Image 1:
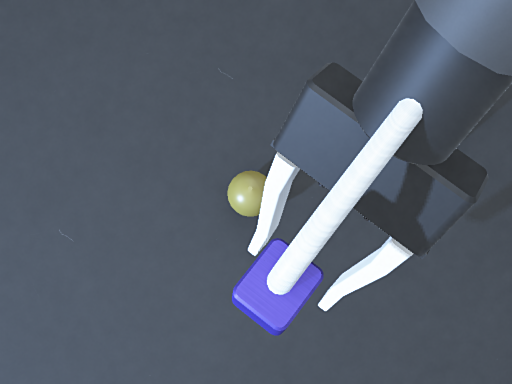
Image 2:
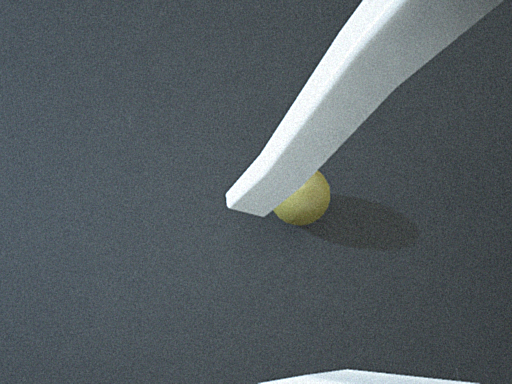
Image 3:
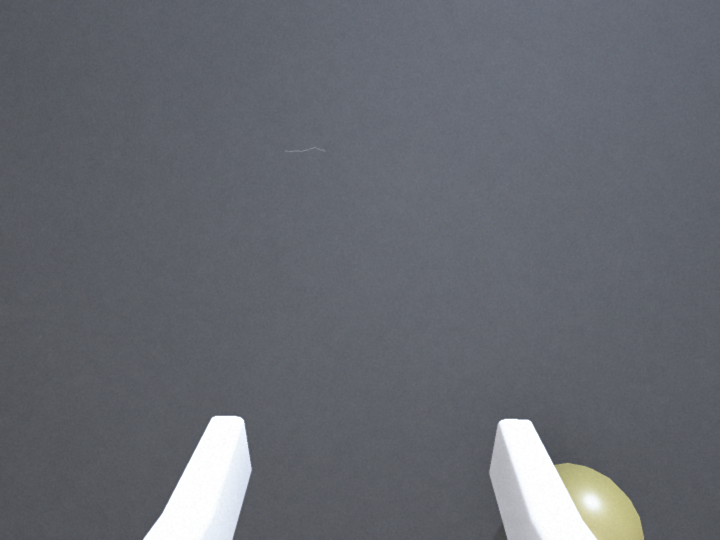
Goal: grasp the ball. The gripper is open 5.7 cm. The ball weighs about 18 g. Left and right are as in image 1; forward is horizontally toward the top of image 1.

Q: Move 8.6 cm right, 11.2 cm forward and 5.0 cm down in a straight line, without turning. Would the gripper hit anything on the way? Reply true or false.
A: false
